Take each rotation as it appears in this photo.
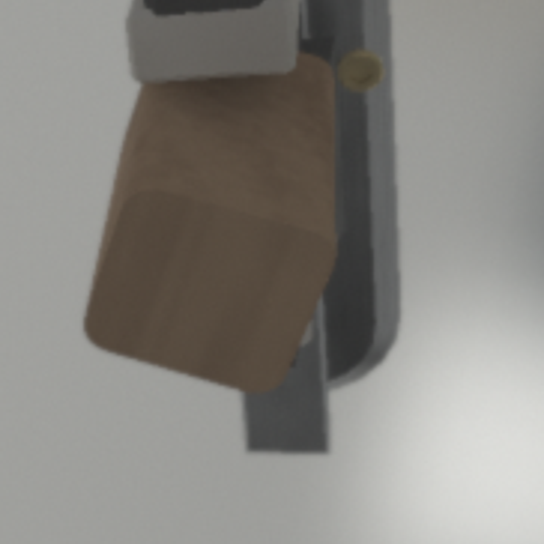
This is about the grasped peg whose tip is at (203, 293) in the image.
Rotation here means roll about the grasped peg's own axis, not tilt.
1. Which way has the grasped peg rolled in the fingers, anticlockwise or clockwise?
clockwise
